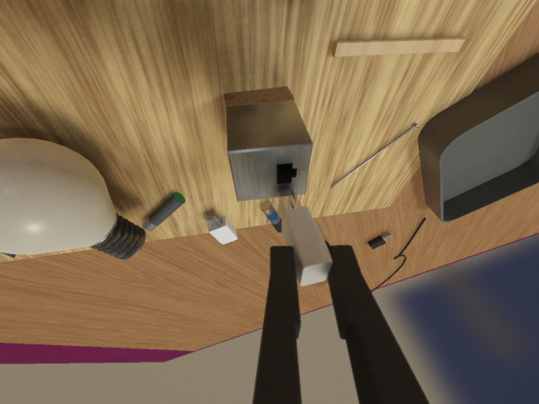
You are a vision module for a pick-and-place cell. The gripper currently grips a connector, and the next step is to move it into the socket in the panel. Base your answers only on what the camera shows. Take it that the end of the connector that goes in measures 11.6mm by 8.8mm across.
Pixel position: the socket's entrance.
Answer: (284, 173)
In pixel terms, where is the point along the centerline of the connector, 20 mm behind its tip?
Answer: (297, 228)
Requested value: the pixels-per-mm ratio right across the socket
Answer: 2.2
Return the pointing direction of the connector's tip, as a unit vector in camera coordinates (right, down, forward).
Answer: [-0.23, -0.72, 0.66]
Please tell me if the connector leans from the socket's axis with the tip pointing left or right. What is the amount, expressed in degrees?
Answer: 6.5° left
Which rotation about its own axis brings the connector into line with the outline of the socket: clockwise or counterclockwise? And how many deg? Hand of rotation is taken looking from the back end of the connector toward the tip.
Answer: 0.1° clockwise
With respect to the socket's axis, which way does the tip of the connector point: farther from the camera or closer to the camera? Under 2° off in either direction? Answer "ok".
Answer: ok
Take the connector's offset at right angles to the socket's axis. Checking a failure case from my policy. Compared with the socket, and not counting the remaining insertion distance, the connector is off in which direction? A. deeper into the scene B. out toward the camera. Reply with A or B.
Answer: A
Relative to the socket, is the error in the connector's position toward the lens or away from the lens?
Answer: Away from the lens
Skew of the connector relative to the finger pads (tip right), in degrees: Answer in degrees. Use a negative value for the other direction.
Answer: -13.4
